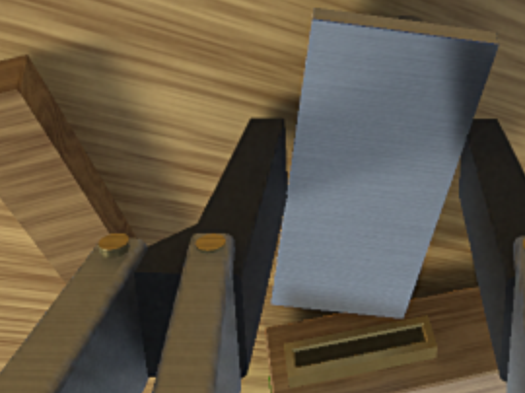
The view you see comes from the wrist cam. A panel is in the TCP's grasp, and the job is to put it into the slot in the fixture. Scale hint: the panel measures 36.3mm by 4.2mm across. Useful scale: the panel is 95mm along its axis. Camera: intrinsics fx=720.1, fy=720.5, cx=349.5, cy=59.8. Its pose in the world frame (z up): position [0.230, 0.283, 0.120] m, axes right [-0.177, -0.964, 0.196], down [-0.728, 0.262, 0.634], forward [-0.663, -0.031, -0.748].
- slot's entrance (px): (360,345)
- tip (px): (337,305)
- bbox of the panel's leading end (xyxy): [270, 291, 402, 318]
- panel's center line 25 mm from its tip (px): (351,249)
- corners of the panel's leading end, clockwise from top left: (272,291), (402,305), (402,318), (270,304)
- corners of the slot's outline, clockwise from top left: (293,350), (421,325), (425,339), (296,366)
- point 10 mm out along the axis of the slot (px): (359,326)
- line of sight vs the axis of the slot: 27.9°
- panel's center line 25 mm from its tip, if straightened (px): (334,251)
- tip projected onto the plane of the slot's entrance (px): (338,327)
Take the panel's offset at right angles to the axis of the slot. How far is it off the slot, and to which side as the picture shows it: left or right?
6 mm to the left
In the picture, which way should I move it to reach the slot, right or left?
right
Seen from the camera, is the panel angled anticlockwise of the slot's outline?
No
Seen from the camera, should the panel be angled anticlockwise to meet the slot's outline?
Yes
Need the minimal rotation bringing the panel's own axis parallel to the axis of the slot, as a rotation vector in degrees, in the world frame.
[0, 0, 10]
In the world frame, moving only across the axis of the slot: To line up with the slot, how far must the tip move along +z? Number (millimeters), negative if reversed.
7
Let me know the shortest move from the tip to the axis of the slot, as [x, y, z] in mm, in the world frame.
[-0.8, -4.7, 6.6]
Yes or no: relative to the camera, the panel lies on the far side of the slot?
Yes
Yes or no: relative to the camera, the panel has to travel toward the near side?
Yes
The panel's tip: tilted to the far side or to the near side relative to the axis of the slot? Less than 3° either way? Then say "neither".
neither
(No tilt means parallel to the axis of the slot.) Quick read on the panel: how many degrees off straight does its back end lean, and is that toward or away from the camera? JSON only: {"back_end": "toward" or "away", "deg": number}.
{"back_end": "away", "deg": 1.7}
